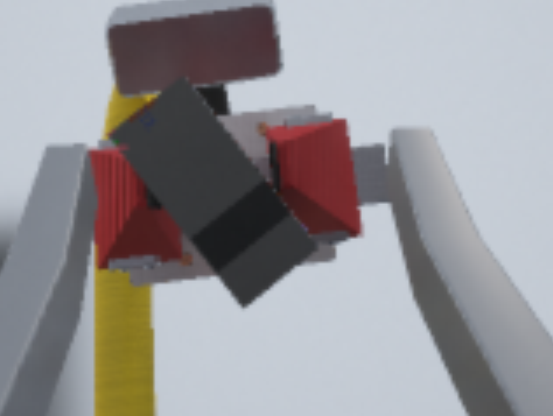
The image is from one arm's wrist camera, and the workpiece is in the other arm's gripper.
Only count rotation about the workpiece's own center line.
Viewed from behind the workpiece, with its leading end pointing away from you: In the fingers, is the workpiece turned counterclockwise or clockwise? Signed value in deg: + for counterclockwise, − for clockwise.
-31
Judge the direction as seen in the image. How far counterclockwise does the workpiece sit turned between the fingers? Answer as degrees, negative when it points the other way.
+31
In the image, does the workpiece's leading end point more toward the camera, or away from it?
toward
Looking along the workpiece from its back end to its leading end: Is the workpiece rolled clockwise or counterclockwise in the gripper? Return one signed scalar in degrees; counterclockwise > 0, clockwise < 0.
-31
